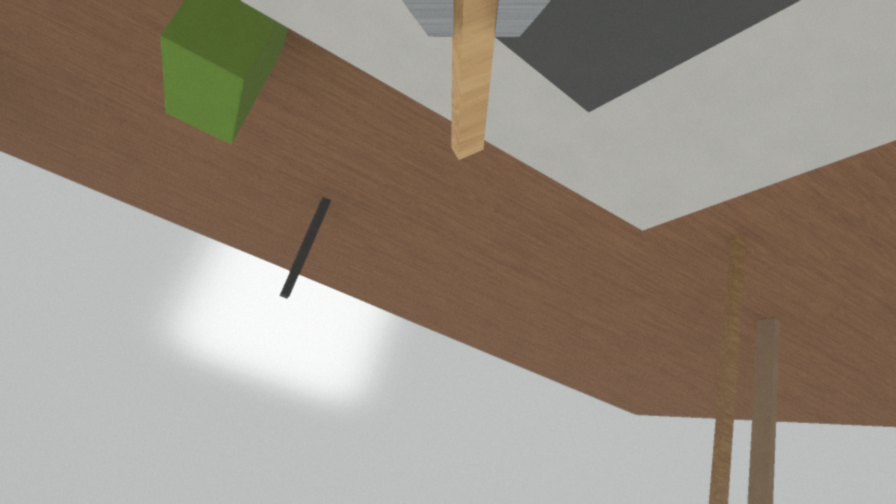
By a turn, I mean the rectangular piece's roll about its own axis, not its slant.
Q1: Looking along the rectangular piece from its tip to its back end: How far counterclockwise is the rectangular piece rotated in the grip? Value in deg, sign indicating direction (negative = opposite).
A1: -26
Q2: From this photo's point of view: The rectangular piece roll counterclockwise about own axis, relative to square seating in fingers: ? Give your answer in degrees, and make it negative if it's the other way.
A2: 26
